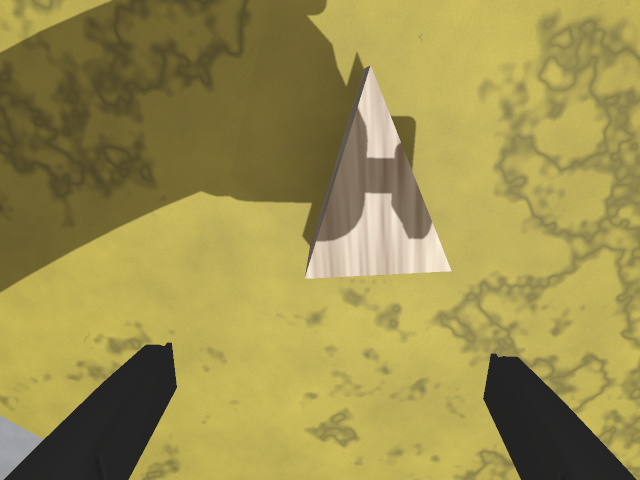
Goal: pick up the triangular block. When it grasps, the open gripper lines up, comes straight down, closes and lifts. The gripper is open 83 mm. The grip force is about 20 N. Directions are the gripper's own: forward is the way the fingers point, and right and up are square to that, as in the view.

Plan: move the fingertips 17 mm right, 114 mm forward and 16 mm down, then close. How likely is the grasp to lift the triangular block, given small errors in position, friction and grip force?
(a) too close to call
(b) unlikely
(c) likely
a
